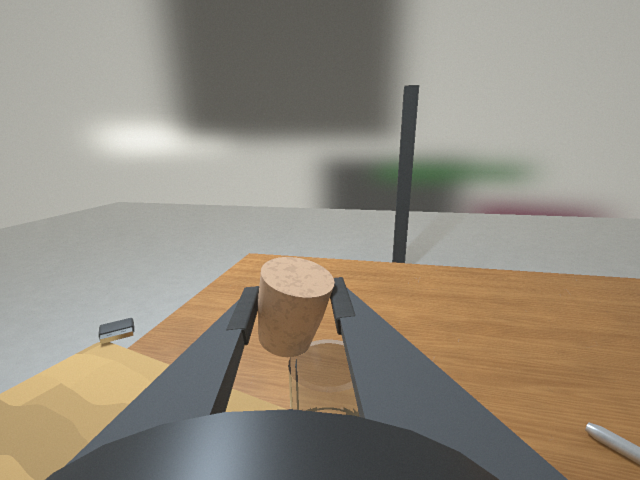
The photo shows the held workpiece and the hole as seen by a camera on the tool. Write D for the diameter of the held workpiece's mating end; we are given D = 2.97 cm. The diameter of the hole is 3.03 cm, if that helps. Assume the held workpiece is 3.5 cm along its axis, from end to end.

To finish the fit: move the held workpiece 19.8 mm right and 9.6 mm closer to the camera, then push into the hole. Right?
Not yet. Swing the held workpiece's top 12° left and 8° farther from the camera, pivoting on its bottom. Then make that move, and push it straight in.
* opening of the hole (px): (328, 362)
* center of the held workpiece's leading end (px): (284, 337)
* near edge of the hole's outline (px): (331, 386)
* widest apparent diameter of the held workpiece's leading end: 53 px
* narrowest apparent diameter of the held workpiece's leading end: 36 px
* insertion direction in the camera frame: [0.01, 0.94, 0.33]
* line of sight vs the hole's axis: 52°
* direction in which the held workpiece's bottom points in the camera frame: [-0.21, 0.87, 0.44]
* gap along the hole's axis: 7.9 mm
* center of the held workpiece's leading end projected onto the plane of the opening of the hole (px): (285, 351)
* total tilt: 15°
